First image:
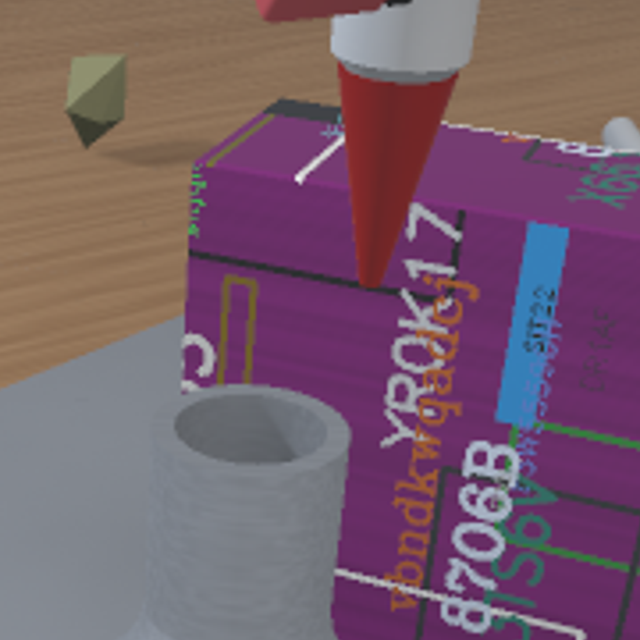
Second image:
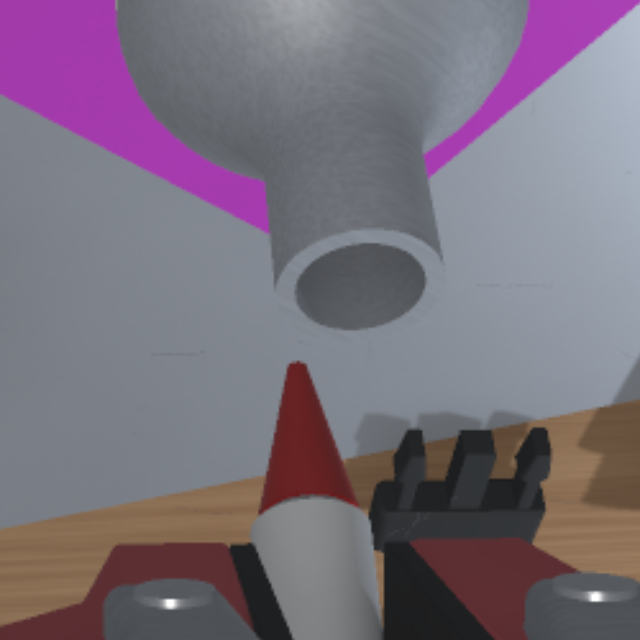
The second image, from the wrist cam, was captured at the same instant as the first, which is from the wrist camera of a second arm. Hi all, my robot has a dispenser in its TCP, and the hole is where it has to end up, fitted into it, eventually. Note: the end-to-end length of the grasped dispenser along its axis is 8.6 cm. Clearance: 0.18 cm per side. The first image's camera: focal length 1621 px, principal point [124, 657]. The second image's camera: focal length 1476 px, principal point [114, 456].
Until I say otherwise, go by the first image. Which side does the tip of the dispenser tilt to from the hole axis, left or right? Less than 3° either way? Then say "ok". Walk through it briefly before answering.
Tip at [369, 283]
10 mm back along its center line: [387, 147]
If it were straight, that would be at [385, 147]
The difference has a component of 2.1 px right
At about 14.4 px/mm, that's 2.1 / 14.4 = 0.1 mm
Its back end leans asin(0.1 / 10) = 1° that way, so its tip points left
Final answer: ok
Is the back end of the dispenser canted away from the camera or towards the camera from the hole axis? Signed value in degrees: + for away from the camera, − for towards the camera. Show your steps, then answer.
Tip at [369, 283]
10 mm back along its center line: [387, 147]
If it were straight, that would be at [385, 147]
The difference has a component of 0.5 px away from the camera
At about 4.48 px/mm, that's 0.5 / 4.48 = 0.1 mm
Its back end leans asin(0.1 / 10) = 1° that way, so its tip points towards the camera
Final answer: 1
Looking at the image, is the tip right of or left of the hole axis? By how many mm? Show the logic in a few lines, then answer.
Tip at [369, 283], hole at [250, 428]
Gap along the axis ≈ 12.1 mm
Pushed straight in, it lands at [353, 430]
Its miss has a component of 102.2 px right
Scale that way ≈ 12.91 px/mm
Offset = 102.2 / 12.91 = 7.9 mm
Final answer: Right, 7.9 mm
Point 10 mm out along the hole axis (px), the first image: [259, 307]
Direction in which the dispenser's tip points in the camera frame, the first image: [-0.04, 0.82, 0.57]
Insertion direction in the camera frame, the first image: [-0.02, 0.82, 0.58]
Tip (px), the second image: [297, 367]
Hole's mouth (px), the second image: [360, 288]
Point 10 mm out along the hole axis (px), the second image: [372, 374]
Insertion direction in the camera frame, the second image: [-0.01, -0.82, 0.57]
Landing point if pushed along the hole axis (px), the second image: [286, 262]
